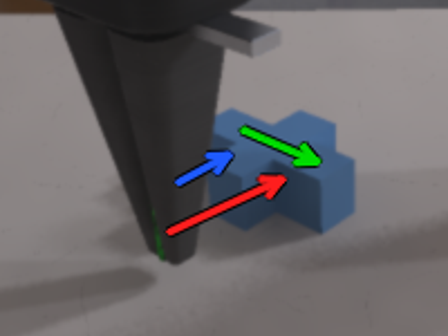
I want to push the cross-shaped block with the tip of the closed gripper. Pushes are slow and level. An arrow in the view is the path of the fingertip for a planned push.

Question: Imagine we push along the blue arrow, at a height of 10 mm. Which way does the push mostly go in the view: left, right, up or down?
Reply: right

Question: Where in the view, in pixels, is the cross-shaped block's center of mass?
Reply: (274, 167)

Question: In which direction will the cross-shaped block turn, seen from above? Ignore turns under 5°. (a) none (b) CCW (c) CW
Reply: c
